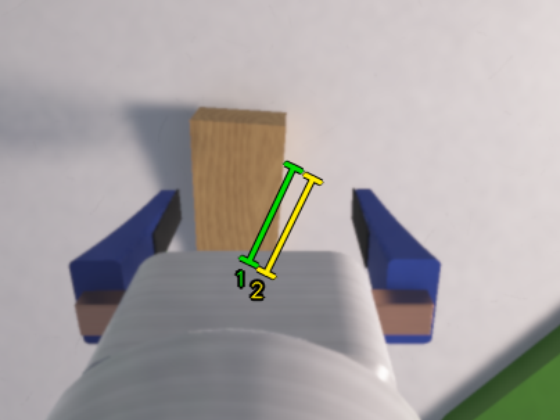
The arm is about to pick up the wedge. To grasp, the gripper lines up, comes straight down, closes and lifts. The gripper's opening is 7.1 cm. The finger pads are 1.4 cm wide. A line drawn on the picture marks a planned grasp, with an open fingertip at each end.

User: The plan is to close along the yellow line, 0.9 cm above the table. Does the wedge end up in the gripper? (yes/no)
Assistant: no
